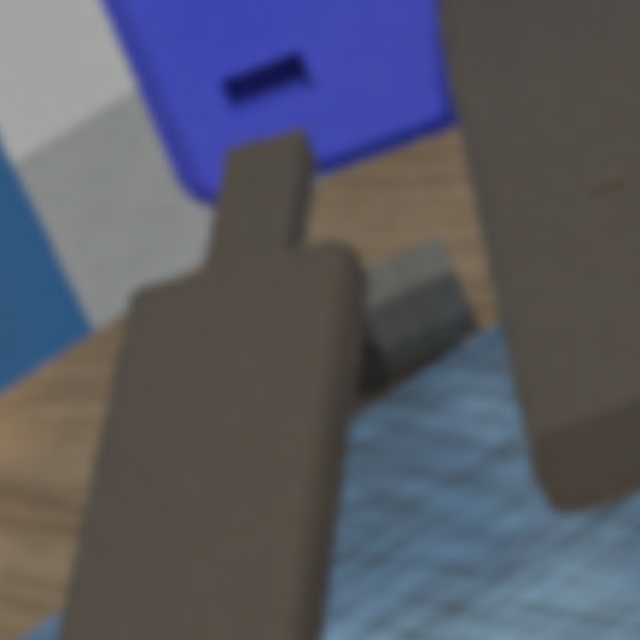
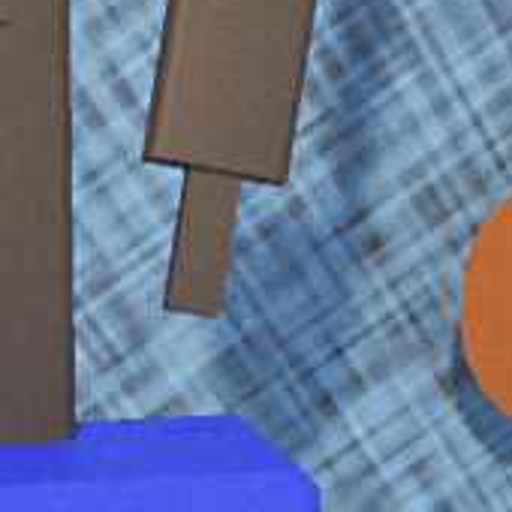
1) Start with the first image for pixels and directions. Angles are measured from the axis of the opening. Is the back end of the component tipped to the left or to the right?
left
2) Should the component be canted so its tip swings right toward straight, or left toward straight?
Left
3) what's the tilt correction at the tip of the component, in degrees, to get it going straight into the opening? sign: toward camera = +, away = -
-14°
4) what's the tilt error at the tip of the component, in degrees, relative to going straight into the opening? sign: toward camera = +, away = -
+14°
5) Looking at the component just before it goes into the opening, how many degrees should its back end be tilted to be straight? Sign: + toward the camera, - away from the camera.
+14°
